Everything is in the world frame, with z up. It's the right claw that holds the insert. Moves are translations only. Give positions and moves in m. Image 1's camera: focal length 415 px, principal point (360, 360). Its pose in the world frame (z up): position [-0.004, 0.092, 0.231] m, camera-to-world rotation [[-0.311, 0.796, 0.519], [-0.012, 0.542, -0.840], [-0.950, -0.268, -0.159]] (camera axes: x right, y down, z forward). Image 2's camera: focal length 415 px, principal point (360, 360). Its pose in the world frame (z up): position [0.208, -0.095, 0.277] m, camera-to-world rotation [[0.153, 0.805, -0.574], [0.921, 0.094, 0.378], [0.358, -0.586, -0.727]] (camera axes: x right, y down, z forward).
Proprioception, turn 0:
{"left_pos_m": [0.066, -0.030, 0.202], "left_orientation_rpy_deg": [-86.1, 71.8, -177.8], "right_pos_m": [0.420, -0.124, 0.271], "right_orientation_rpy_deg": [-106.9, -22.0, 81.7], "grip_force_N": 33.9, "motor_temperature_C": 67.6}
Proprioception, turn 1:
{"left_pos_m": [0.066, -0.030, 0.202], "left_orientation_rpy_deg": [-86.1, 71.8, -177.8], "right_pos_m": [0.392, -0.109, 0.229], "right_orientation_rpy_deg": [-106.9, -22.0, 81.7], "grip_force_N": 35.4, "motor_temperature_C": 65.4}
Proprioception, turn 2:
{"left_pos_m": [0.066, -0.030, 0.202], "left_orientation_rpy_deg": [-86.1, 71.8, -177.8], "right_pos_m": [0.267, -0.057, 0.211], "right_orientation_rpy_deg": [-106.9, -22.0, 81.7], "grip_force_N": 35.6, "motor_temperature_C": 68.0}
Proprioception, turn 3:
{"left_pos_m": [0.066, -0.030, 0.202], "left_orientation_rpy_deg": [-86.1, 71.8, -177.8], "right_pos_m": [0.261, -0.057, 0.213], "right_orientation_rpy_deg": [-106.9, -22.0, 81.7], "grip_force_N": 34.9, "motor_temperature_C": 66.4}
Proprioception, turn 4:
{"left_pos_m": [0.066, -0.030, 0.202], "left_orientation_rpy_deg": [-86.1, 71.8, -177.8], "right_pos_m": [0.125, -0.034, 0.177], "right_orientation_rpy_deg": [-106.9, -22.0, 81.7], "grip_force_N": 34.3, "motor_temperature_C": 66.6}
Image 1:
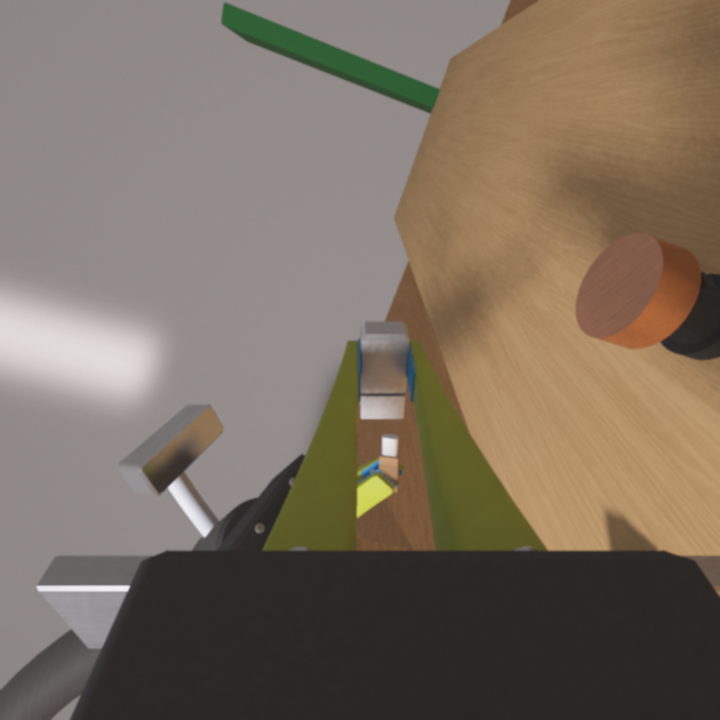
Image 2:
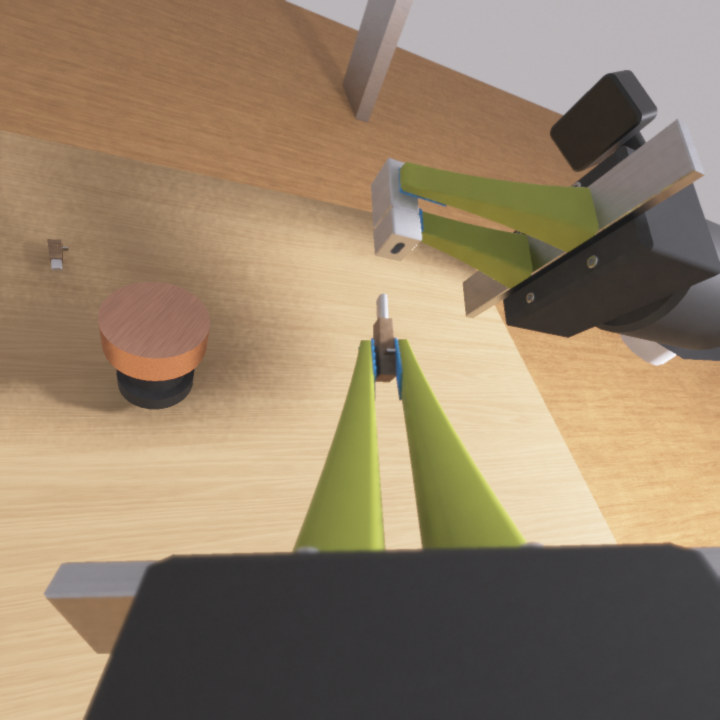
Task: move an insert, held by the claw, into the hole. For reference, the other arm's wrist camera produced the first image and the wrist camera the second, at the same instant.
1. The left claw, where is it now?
[0.066, -0.030, 0.202]

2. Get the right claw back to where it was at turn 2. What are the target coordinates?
[0.267, -0.057, 0.211]

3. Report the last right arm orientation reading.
[-106.9, -22.0, 81.7]

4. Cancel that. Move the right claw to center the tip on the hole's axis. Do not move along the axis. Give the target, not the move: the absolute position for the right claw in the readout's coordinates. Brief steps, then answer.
Now at [0.125, -0.034, 0.177]
Move by [0.001, 0.006, 0.004]
x: 0.125 + 0.001 = 0.126
y: -0.034 + 0.006 = -0.028
z: 0.177 + 0.004 = 0.181
So: [0.126, -0.028, 0.181]
